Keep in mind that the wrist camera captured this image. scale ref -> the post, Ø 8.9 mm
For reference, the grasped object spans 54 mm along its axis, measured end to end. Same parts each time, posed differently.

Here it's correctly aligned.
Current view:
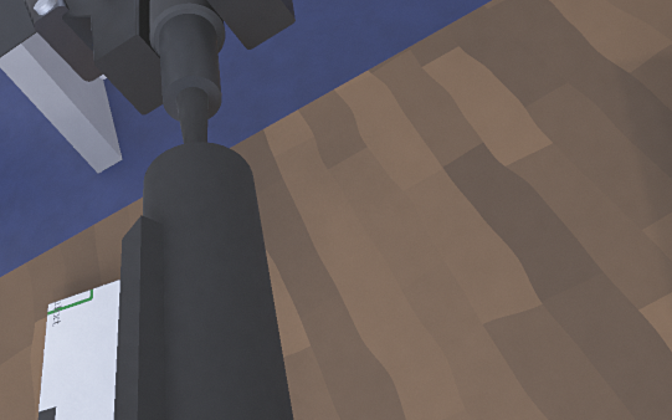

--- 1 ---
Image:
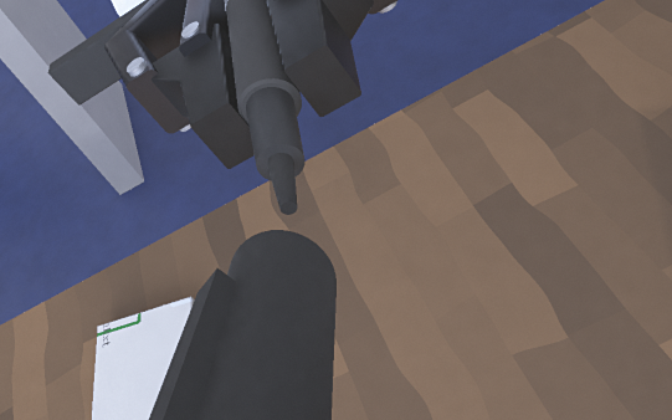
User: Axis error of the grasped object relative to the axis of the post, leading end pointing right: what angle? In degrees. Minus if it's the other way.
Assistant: 8.9

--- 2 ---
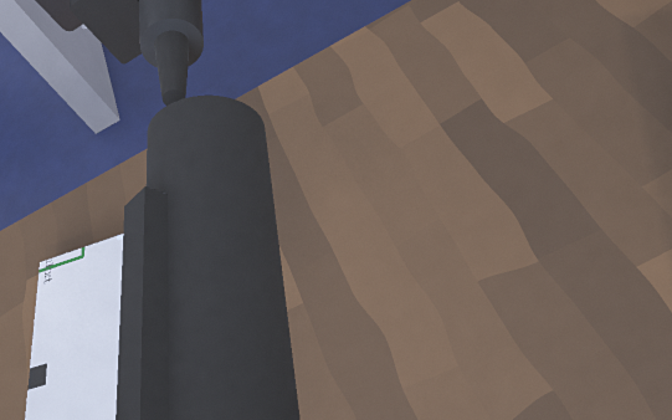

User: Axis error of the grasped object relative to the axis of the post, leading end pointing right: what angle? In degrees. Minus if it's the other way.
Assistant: 1.4
